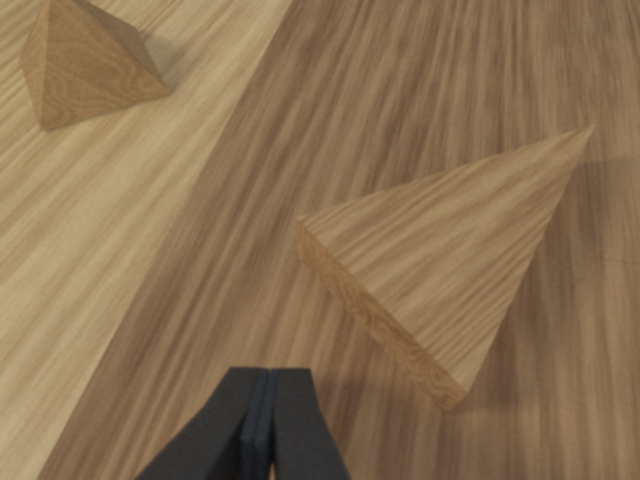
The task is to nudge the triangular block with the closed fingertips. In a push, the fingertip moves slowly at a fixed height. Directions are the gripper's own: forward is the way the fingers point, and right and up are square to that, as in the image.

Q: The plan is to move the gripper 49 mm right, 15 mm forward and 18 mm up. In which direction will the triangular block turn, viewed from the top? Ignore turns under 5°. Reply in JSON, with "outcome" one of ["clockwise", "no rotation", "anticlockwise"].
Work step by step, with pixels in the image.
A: The push goes from (270, 391) to (447, 312).
In the image, it goes mostly right.
The center of mass is at (451, 247).
The push's line passes below the center of mass.
Pushing right, below the center of mass, turns it counterclockwise.
Answer: {"outcome": "anticlockwise"}

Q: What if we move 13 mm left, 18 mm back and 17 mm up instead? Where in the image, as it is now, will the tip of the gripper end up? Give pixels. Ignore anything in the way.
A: (201, 354)

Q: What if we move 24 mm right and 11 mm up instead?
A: (363, 353)

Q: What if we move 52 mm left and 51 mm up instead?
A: (57, 187)

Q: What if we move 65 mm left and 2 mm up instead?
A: (16, 380)

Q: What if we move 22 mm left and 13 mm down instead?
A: (185, 435)

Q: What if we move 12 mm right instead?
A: (317, 392)
